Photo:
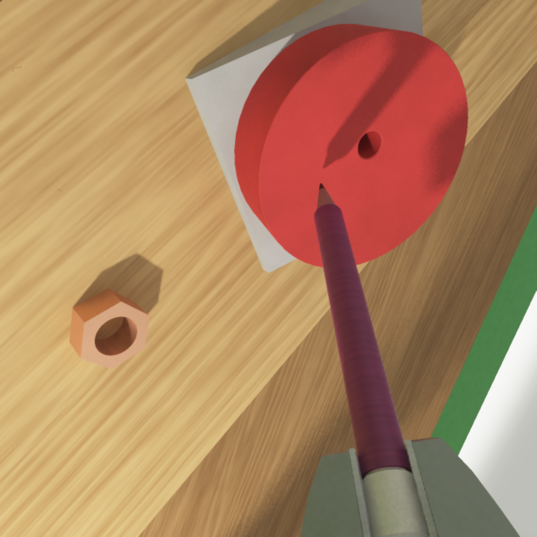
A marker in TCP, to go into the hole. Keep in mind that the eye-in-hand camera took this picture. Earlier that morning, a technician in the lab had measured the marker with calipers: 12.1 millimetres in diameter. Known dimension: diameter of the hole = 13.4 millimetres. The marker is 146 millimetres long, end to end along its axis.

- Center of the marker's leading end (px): (320, 184)
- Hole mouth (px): (370, 145)
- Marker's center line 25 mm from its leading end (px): (328, 215)
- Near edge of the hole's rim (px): (361, 139)
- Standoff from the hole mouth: 0.83 cm
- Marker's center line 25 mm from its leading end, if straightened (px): (348, 206)
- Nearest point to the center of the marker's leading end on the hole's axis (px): (380, 150)
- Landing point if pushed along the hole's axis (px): (312, 178)

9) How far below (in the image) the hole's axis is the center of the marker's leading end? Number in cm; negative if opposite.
2.73

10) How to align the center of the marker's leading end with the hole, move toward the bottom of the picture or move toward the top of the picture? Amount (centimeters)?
2.73 cm up

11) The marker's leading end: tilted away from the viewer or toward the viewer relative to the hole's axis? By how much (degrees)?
12° away

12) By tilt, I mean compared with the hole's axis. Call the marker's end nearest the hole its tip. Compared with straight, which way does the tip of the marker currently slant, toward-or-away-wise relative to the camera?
Away from the camera

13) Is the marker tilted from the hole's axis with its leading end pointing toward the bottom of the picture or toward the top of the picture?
Up

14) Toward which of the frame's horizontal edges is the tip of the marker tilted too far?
Toward the top edge

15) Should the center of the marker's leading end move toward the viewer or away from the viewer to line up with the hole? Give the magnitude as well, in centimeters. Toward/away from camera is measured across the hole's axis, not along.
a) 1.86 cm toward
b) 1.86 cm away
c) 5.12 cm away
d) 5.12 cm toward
b

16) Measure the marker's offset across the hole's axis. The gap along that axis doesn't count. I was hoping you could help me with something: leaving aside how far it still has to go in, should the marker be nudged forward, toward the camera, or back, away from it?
back
